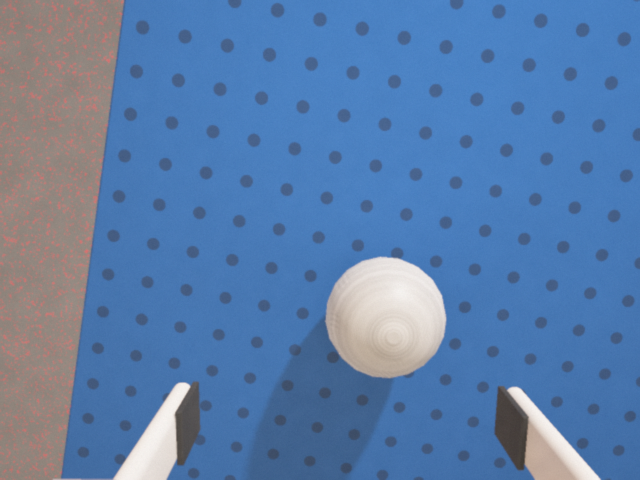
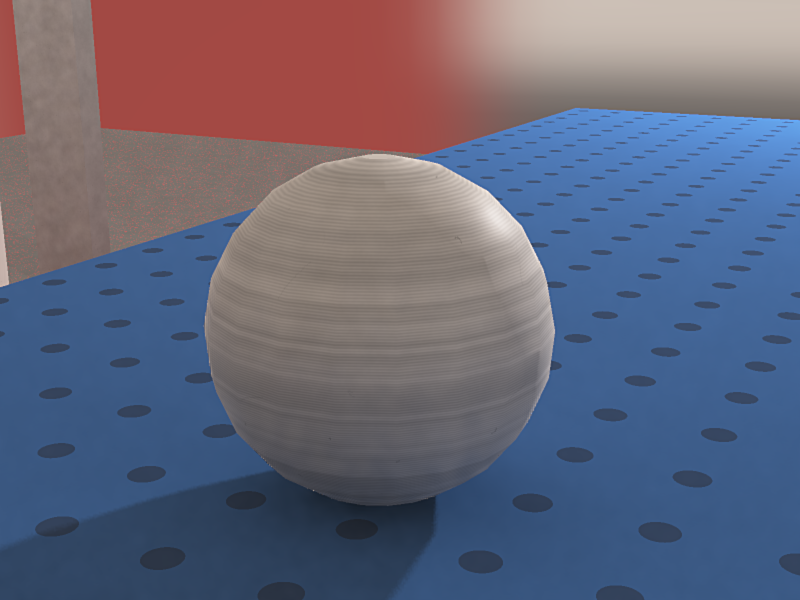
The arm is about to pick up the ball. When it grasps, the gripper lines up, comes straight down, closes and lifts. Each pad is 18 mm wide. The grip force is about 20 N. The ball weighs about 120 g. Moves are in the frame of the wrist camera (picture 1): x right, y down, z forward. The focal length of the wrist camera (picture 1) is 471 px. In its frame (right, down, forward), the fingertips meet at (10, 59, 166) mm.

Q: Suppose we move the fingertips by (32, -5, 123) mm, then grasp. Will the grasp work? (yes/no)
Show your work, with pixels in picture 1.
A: Open fingertips: (303, 326) and (473, 328)
Their height above the table: 43 mm
Way in: clear.
The fingers overlap it by 30 mm from their tips.
Width at the pads: 71 mm
Once gripped, the pads press on it about 10° from head-on.
Weight: about 120 g
Center of mass: (384, 316), 5 mm horizontally from the middle of where it's gripped
The pads can hold that.
Answer: yes

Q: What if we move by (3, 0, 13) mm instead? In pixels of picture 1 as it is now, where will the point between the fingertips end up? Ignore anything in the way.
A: (353, 395)

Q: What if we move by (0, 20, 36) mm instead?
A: (342, 425)

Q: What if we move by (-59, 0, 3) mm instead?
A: (181, 404)

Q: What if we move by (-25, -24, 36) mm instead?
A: (284, 320)
